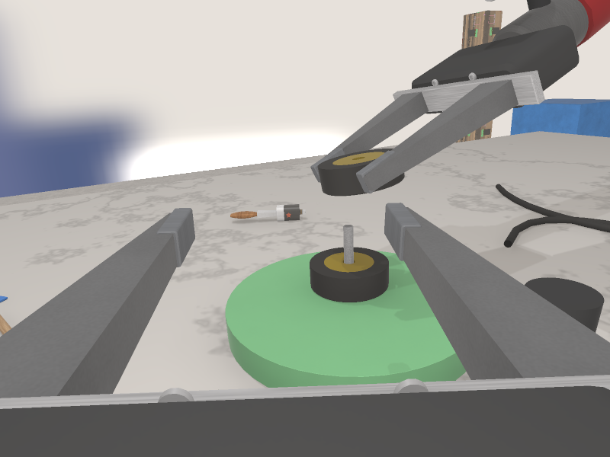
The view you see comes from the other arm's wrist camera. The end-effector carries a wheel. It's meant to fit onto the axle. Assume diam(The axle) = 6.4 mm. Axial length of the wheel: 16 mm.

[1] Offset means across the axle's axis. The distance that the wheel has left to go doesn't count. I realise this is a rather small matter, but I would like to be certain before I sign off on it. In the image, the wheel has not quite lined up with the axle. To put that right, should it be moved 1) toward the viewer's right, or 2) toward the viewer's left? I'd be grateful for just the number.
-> 2
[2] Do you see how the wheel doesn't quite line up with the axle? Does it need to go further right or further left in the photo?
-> It needs to go further left.
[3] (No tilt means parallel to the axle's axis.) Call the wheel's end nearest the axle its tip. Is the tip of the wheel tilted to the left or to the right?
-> The tip is tilted to the right.
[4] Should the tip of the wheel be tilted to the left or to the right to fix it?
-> The tip should be tilted to the left.
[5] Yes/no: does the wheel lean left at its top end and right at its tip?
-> yes
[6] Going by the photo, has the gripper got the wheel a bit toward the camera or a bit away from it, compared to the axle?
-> A bit away from the camera, 5.6 mm.
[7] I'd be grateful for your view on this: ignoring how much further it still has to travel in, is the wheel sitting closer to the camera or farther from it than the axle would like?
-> farther
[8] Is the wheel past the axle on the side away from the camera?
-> Yes
